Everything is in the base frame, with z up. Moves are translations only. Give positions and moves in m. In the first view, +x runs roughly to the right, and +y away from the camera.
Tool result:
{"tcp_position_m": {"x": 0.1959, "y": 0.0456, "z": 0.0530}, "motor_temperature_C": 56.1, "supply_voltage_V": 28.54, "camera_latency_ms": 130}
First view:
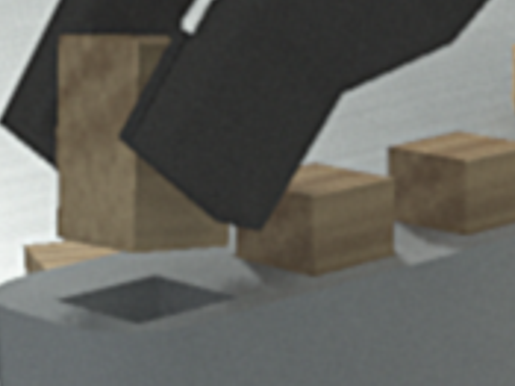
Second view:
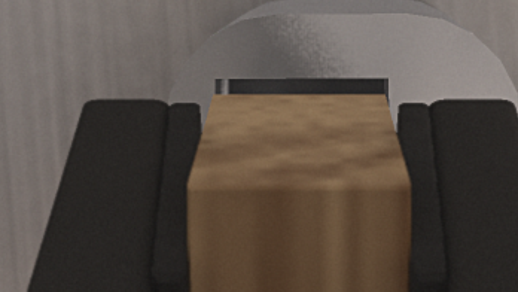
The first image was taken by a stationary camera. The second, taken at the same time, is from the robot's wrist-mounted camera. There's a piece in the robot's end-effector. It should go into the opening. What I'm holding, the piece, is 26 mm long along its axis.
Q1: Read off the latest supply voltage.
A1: 28.54 V
